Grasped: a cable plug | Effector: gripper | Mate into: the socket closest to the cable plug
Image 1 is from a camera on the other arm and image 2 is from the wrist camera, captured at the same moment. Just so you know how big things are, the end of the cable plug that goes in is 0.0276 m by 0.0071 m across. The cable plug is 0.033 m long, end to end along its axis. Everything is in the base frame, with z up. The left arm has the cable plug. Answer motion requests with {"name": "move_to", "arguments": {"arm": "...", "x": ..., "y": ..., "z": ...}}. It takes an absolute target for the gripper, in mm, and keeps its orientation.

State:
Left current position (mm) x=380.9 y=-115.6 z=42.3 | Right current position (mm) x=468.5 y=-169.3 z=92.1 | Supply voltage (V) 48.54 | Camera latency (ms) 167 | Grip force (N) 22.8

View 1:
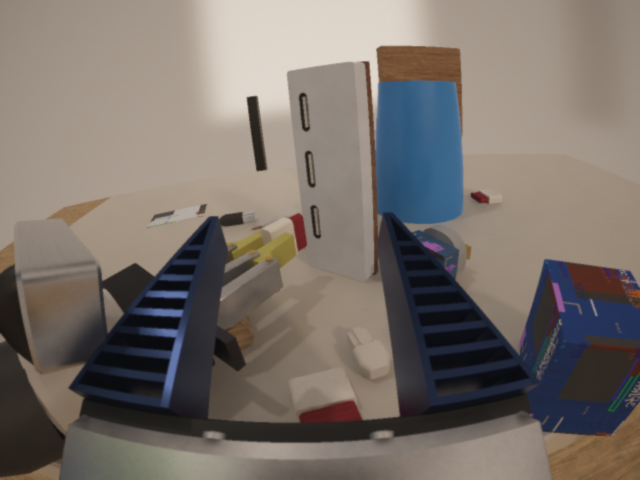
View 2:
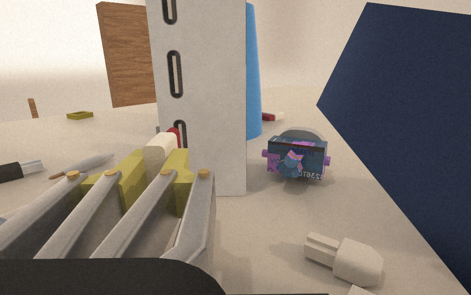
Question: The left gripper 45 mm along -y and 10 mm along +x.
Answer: {"name": "move_to", "arguments": {"arm": "left", "x": 390.9, "y": -160.6, "z": 42.3}}
